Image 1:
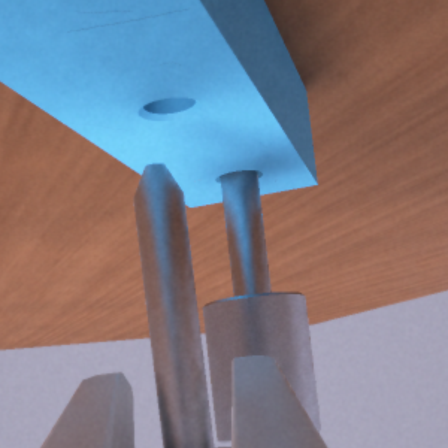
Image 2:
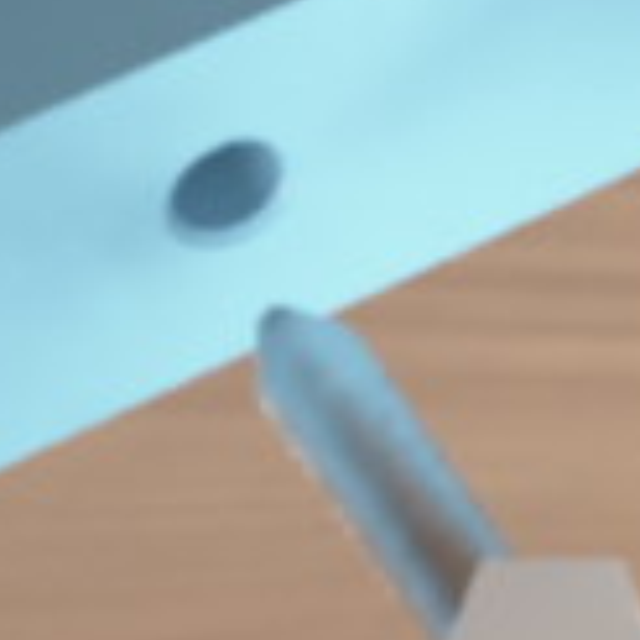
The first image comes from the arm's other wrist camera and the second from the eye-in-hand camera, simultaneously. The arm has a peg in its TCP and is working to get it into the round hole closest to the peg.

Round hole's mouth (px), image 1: (170, 109)
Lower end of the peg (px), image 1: (154, 165)
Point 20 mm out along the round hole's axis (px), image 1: (187, 267)
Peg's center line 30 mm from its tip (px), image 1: (183, 404)
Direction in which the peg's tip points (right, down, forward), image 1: [-0.12, -0.99, -0.02]
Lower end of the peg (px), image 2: (274, 320)
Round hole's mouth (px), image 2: (233, 194)
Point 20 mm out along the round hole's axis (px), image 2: (390, 465)
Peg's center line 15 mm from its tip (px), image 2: (414, 519)
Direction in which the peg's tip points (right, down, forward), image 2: [-0.53, -0.73, 0.42]
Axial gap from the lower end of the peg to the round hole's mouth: 7.0 mm
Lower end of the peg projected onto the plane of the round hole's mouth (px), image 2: (223, 231)
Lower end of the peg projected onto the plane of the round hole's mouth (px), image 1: (148, 111)
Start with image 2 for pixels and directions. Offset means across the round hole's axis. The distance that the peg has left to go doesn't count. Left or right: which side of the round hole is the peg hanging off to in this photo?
left
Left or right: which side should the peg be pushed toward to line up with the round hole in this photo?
right
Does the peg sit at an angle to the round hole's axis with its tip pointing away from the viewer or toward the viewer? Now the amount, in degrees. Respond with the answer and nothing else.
Toward, 1.4°
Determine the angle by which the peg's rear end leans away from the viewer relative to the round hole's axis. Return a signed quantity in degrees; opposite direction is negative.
1.4
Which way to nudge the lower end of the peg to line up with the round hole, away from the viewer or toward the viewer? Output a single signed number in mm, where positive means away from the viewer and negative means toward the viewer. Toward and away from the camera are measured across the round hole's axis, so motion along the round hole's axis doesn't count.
-2.3
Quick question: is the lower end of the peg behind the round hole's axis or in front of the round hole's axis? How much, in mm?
Behind, 2.3 mm
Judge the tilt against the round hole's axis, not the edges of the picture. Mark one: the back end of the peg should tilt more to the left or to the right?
left
